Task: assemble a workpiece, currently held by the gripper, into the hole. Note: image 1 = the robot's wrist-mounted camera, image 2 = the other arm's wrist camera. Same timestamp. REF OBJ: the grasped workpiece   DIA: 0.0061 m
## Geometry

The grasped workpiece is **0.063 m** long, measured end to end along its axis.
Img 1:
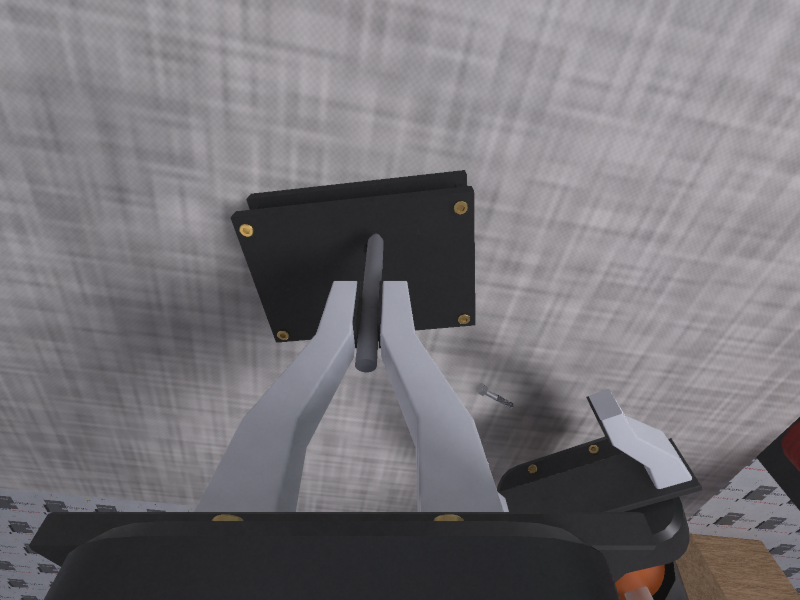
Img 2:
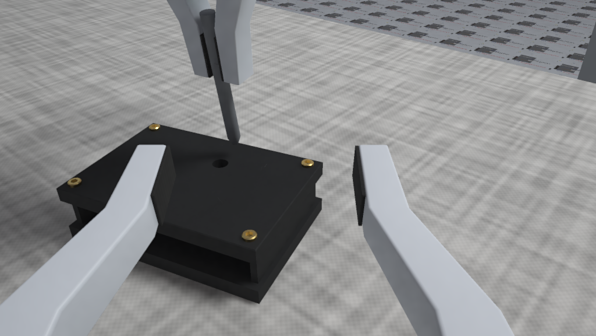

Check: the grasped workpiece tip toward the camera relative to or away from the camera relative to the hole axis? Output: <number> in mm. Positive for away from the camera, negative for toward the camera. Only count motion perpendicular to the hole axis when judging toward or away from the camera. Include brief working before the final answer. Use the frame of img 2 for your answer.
Img 2: leading end at [235, 143], hole at [220, 163]
Img 1: leading end at [376, 236], hole at [372, 250]
Let g be the gap along the axis, d the offset away from img 2's camera, and s the offset to the right in img 2
s ≈ 7.8 mm
In img 2 it looks 8.8 mm out along the axis: 0.85 g + 0.53 d - 0.01 s = 8.8
In img 1 it looks -5.3 mm out along the axis: 0.46 g - 0.59 d - 0.66 s = -5.3
Solving: g = 6.9 mm, d = 5.7 mm
Final answer: +5.7

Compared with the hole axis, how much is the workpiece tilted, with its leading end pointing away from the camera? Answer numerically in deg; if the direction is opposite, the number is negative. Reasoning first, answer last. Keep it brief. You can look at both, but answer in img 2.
Leading end at [235, 143]
50 mm back along its center line: [214, 44]
If it were straight, that would be at [226, 37]
The difference has a component of 4.7 px toward the camera
At about 0.8 px/mm, that's 4.7 / 0.8 = 5.9 mm
Its back end leans asin(5.9 / 50) = 7° that way, so its leading end points away from the camera
Final answer: +7

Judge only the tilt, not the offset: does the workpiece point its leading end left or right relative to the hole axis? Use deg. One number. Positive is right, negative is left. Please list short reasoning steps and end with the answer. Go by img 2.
Leading end at [235, 143]
50 mm back along its center line: [214, 44]
If it were straight, that would be at [226, 37]
The difference has a component of 12.8 px left
At about 2.48 px/mm, that's 12.8 / 2.48 = 5.2 mm
Its back end leans asin(5.2 / 50) = 6° that way, so its leading end points right
Final answer: +6
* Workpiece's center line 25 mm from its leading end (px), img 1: [372, 277]
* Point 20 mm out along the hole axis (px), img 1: [369, 274]
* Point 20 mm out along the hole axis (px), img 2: [216, 125]
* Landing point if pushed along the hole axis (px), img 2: [236, 155]
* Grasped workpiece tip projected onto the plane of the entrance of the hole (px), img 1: [377, 229]

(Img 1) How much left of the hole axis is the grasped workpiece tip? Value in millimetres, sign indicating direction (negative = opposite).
-1.0

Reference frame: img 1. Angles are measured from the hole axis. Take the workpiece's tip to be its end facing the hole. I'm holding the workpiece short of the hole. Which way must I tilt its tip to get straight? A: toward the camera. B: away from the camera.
B

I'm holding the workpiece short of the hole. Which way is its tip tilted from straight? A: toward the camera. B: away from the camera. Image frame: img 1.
A
